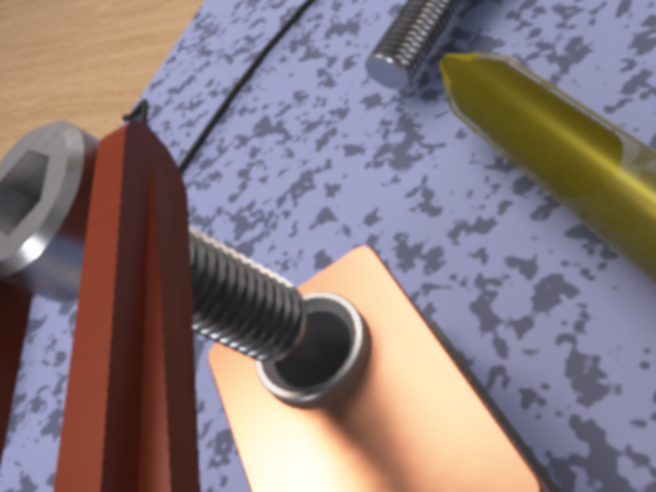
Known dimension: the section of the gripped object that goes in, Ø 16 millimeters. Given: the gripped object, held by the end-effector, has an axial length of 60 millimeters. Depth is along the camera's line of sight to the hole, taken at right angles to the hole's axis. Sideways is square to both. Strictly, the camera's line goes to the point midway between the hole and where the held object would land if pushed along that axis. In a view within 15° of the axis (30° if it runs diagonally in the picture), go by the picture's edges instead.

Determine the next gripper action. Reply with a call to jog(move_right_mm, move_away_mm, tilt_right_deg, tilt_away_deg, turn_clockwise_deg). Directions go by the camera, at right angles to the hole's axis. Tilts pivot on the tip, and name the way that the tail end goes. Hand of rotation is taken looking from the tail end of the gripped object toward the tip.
jog(1.8, 0.1, 14, 5, 0)
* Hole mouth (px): (306, 342)
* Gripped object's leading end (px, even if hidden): (274, 322)
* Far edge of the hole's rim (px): (284, 319)
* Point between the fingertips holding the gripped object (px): (70, 186)
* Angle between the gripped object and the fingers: 80°
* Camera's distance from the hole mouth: 15.4 cm
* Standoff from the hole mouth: 10 mm
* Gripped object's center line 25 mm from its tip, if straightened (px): (202, 243)
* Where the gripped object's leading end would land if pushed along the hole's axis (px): (299, 349)
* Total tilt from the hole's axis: 14°
